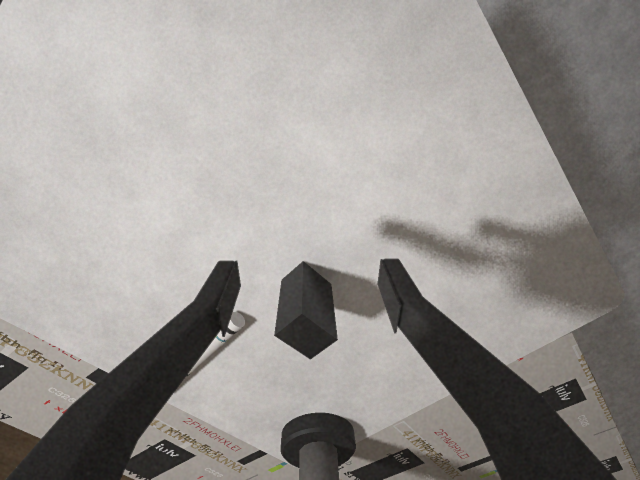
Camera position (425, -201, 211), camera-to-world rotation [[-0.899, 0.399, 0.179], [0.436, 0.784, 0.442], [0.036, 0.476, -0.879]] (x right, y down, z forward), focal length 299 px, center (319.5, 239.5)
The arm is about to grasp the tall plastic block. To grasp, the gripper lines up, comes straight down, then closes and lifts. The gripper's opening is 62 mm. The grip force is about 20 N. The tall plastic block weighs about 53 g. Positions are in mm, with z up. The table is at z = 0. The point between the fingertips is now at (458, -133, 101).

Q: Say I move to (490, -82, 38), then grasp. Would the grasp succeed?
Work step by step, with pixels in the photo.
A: Open fingertips: (257, 291) and (343, 290)
Their height above the table: 38 mm
Way in: clear.
The fingers overlap it by 26 mm from their tips.
They meet a corner or a slope.
That's too steep for friction to hold.
Answer: No

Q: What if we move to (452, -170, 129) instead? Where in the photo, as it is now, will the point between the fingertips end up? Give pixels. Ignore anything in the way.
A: (271, 225)

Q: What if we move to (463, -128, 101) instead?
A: (304, 284)

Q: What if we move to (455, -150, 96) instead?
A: (298, 233)

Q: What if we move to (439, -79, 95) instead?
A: (388, 326)
